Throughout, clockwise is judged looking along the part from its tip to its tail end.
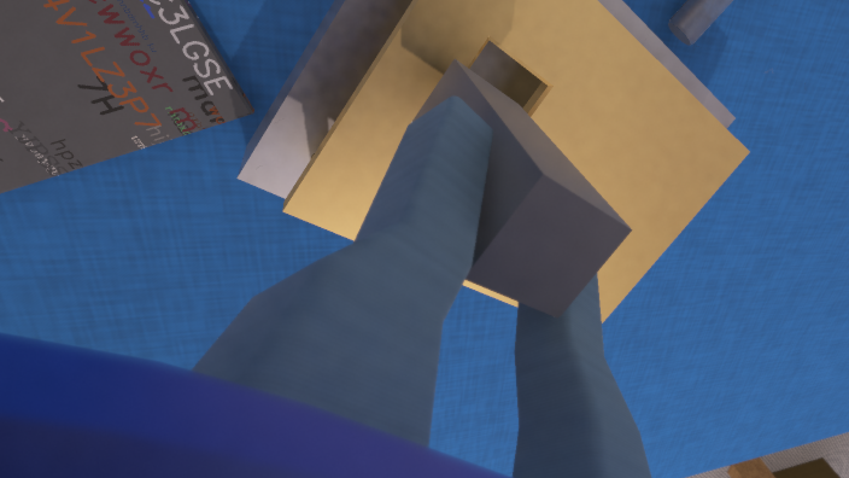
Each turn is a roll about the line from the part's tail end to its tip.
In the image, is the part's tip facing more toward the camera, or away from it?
Away

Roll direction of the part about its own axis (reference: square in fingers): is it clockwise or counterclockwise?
Clockwise
